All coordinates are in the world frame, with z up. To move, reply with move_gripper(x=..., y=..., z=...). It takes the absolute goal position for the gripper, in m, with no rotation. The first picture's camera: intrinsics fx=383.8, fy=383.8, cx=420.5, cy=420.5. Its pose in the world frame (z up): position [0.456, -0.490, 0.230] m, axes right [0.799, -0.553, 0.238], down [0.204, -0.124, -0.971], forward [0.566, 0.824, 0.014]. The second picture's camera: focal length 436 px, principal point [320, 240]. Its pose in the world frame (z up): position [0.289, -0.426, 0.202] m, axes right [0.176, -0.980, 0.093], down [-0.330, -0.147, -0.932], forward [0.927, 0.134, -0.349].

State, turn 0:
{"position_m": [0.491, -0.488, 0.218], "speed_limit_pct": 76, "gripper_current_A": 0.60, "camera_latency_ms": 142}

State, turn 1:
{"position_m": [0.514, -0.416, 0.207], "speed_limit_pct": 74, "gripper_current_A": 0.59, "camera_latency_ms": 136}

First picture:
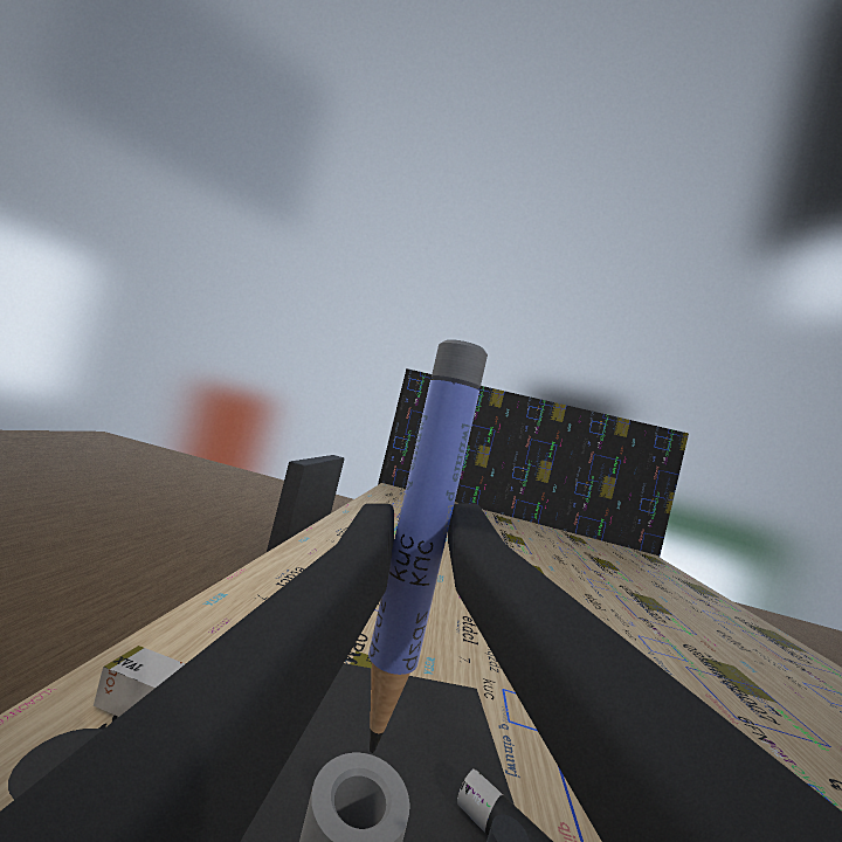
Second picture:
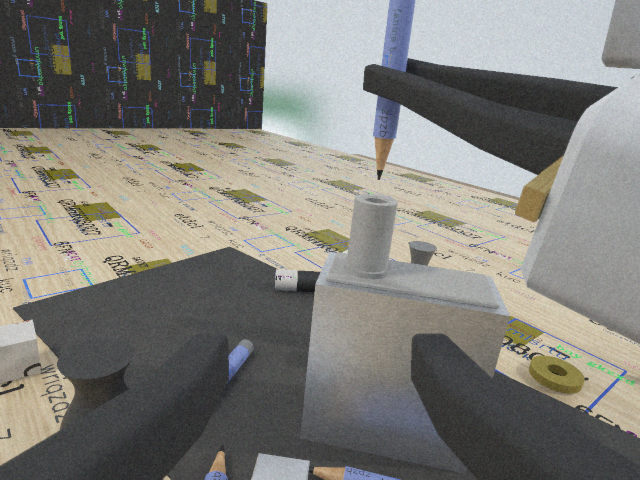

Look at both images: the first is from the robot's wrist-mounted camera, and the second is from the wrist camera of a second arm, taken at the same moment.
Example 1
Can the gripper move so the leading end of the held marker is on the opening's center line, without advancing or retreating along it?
move_gripper(x=0.514, y=-0.416, z=0.207)
